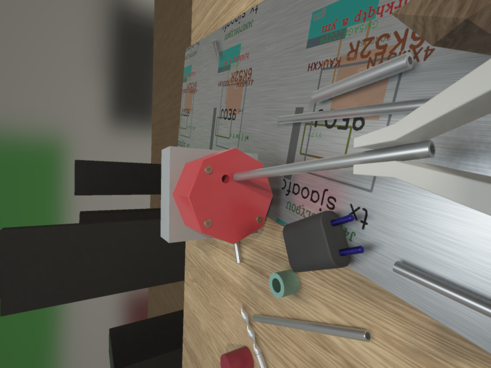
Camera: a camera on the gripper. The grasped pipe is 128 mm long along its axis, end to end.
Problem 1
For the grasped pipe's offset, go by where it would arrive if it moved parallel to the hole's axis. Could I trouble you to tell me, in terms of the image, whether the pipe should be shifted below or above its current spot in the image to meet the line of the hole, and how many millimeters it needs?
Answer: Below, 1 mm
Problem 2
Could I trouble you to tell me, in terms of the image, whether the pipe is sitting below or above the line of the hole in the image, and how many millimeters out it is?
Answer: Above, 1 mm
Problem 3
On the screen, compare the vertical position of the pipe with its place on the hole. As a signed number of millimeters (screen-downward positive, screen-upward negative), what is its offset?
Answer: -1 mm
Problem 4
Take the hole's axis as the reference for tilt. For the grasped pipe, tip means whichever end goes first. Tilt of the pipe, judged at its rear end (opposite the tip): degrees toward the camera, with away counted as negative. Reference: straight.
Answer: -4.0°
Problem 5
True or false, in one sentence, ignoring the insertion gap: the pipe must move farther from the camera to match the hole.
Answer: False, it must not move farther from the camera.
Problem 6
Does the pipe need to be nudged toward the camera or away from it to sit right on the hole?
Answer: Toward it
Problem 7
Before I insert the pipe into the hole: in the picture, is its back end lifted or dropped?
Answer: Lifted
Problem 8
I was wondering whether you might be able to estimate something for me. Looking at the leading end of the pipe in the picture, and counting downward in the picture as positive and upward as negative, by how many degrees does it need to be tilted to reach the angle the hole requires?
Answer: -3.6°
